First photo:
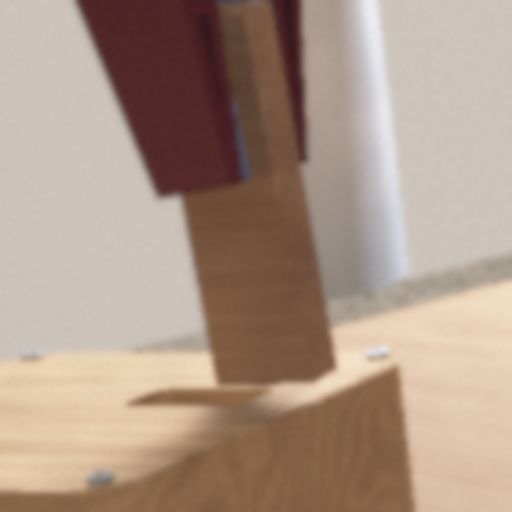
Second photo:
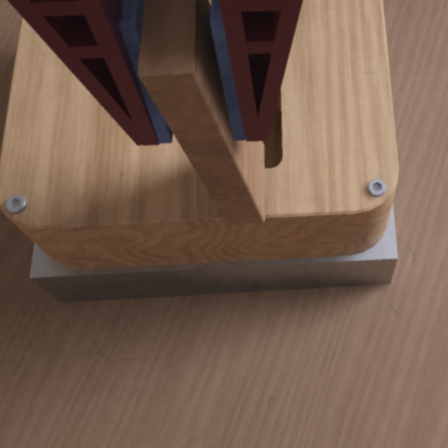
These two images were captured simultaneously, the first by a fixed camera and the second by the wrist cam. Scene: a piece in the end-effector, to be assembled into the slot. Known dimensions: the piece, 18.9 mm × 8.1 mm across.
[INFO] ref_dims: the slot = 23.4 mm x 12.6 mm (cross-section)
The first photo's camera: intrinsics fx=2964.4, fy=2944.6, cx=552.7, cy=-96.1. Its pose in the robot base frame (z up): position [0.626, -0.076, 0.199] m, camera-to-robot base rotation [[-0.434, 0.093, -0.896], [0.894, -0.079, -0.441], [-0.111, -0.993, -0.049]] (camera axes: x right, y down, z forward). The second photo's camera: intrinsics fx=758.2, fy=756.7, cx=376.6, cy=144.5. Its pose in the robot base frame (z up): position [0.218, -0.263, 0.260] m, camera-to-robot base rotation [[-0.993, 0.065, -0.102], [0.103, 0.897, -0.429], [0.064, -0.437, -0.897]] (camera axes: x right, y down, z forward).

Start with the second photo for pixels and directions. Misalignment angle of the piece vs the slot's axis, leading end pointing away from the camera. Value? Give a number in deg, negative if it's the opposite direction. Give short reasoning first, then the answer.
If it were straight, the piece would be seen about 24° from end-on
It's seen about 26° from end-on
Its top leans 26 - 24 = 2° further from the camera, so its leading end points nearer to the camera
So: -2

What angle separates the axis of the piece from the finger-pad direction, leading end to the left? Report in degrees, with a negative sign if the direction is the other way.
-6

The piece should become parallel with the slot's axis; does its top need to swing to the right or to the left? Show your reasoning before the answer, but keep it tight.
Leading end at (246, 183)
50 mm back along its center line: (187, 59)
If it were straight, that would be at (217, 61)
The difference has a component of 29.7 px to the left
At about 6.4 px/mm, that's 29.7 / 6.4 = 4.6 mm
Its top leans asin(4.6 / 50) = 5° that way, so its leading end points to the right
So: right

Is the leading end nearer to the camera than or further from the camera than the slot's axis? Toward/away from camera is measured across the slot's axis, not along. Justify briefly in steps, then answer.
The second photo: leading end at (246, 183), slot at (254, 123)
The first photo: leading end at (277, 376), slot at (198, 397)
Let g be the gap along the axis, d the offset away from the second photo's camera, and s the offset to the right in the second photo
s ≈ -4.5 mm
In the second photo it looks -12.8 mm out along the axis: 0.47 g + 0.88 d + 0.02 s = -12.8
In the first photo it looks 1.4 mm out along the axis: 0.98 g + 0.09 d + 0.18 s = 1.4
Solving: g = 3.8 mm, d = -16.5 mm
So: nearer

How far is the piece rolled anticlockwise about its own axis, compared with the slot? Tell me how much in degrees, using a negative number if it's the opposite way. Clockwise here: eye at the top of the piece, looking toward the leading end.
0

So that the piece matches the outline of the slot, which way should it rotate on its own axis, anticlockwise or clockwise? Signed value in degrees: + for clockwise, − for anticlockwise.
0

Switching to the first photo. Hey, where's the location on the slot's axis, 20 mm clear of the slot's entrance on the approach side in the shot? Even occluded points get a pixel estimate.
(183, 276)

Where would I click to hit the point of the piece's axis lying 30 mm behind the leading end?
(243, 196)

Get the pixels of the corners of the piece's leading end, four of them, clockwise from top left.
(214, 386), (241, 369), (340, 367), (313, 384)

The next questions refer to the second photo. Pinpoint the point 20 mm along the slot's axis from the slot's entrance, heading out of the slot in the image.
(247, 79)

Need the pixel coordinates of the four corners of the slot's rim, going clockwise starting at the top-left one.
(227, 80), (281, 79), (283, 167), (226, 170)

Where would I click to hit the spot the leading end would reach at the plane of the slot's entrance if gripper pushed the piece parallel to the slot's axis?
(247, 190)

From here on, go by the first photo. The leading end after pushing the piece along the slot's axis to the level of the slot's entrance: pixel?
(279, 399)

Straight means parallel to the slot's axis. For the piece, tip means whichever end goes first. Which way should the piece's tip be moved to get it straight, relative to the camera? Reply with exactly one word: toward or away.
toward

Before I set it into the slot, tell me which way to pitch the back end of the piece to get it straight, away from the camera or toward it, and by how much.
Away from the camera by 4°
